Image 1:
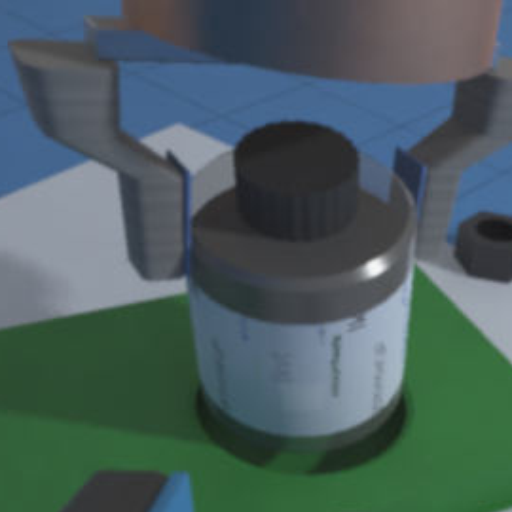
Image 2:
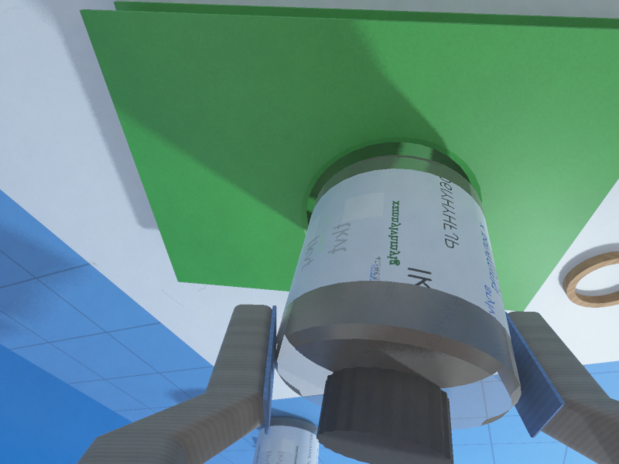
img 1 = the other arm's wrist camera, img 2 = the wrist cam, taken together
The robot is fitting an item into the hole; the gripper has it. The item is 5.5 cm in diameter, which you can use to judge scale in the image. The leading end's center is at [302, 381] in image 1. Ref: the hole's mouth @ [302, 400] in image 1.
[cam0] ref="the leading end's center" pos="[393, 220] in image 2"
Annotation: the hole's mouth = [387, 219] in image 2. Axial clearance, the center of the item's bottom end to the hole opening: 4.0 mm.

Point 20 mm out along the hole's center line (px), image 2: [392, 258]
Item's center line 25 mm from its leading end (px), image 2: [390, 278]
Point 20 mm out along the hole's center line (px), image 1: [304, 340]
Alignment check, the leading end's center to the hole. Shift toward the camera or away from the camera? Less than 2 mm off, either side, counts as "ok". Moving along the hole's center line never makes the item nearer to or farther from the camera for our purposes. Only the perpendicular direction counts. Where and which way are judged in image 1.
Toward
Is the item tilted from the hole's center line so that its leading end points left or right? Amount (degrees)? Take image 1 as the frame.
3° right
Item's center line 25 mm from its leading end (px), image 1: [300, 312]
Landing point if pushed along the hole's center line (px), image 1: [302, 392]
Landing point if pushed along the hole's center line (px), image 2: [392, 213]
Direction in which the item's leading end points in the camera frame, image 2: [0.20, -0.72, 0.67]
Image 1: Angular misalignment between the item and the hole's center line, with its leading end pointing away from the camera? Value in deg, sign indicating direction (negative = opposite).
8
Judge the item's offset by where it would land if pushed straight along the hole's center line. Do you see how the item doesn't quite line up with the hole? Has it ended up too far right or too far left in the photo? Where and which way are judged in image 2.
It's ended up too far right.
